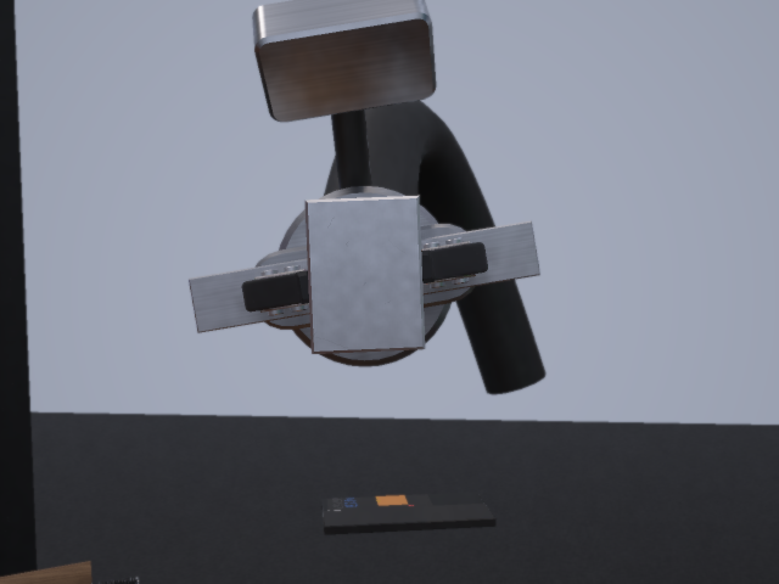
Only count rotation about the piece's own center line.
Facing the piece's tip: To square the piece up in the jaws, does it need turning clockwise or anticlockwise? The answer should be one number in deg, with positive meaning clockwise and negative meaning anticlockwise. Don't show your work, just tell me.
-7
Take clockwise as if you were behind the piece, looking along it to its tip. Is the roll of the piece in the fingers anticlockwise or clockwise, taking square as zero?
anticlockwise
